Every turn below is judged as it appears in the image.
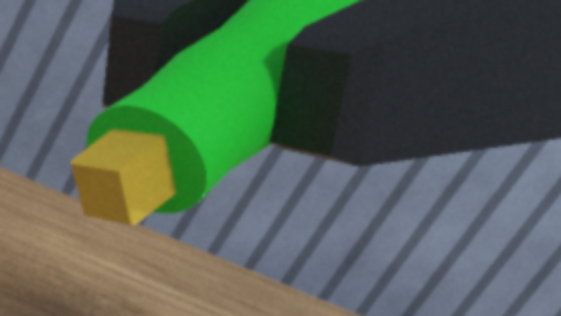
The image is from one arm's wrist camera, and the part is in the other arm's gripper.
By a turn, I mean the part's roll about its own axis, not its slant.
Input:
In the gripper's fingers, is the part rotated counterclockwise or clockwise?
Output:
Counterclockwise
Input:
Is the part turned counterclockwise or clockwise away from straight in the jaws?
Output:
Counterclockwise
